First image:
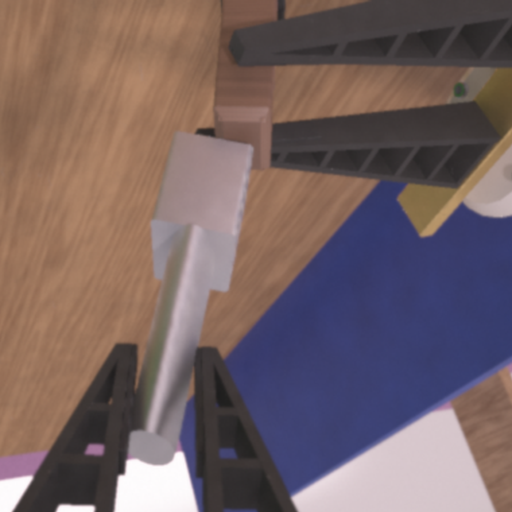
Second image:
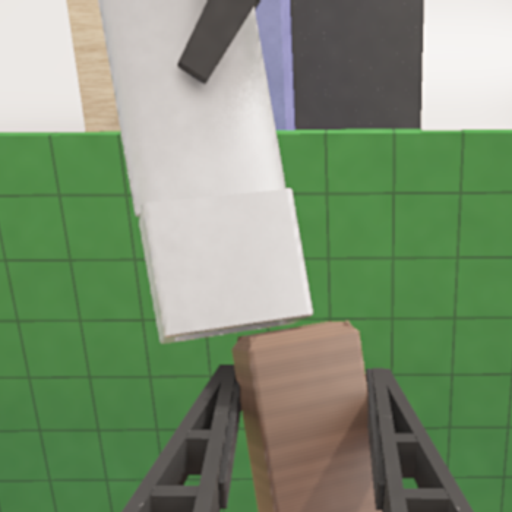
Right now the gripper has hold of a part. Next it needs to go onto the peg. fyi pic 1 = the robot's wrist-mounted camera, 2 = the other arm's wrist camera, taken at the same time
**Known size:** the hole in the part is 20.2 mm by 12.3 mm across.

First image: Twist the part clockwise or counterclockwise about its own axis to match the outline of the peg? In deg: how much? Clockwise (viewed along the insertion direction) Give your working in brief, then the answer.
Across its leading end, its midline runs from (173,166) to (248,180)
Matched to the peg, that would run from (173,168) to (248,177)
So it's rolled about 6° clockwise
=> 6° counterclockwise
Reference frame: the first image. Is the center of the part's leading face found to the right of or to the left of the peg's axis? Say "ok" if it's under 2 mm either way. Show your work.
Leading end at (211,173), peg at (242,146)
Gap along the axis ≈ 1.0 mm
Pushed straight on, it lands at (211,169)
Its miss has a component of 29.1 px left
Scale that way ≈ 4.78 px/mm
Offset = 29.1 / 4.78 = 6.1 mm
=> Left
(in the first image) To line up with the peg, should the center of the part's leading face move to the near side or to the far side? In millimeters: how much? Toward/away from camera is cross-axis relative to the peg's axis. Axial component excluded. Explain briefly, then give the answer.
The first image: leading end at (211,173), peg at (242,146)
The second image: leading end at (234,330), peg at (293,328)
Let g be the gap along the axis, d the offset away from the first image's camera, and s the offset to the right in the first image
s ≈ -6.1 mm
In the first image it looks 5.9 mm out along the axis: 0.79 g + 0.61 d + 0.02 s = 5.9
In the second image it looks -9.8 mm across the axis (right is positive): -0.97 d + 0.24 s = -9.8
Solving: g = 1.0 mm, d = 8.6 mm
=> 8.6 mm to the near side
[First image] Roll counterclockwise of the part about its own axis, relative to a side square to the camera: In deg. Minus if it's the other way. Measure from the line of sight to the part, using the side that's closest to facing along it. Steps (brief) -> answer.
Across its leading end, its midline runs from (173,166) to (248,180)
Square to the camera, that would run from (173,164) to (248,182)
So it's rolled about 5° counterclockwise
=> 5
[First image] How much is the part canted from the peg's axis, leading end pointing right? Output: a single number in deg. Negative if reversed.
6
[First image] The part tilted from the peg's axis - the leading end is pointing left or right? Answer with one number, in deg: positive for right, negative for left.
6
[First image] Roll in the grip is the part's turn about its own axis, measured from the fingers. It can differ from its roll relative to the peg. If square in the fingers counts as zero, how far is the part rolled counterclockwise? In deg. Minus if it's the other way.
2
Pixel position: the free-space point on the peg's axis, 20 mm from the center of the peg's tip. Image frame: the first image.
(236,231)
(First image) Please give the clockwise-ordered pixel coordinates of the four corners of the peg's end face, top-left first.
(217,118), (265,119), (264,172), (222,171)
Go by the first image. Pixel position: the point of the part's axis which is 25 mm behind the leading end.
(188,274)
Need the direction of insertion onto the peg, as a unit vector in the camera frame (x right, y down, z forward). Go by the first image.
[0.06, -0.92, 0.38]
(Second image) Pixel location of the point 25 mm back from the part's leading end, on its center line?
(209,185)
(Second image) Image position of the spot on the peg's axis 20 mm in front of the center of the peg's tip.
(274,208)
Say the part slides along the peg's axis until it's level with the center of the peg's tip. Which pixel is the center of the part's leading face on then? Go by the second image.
(235,336)
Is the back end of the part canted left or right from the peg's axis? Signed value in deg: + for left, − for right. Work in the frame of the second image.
1
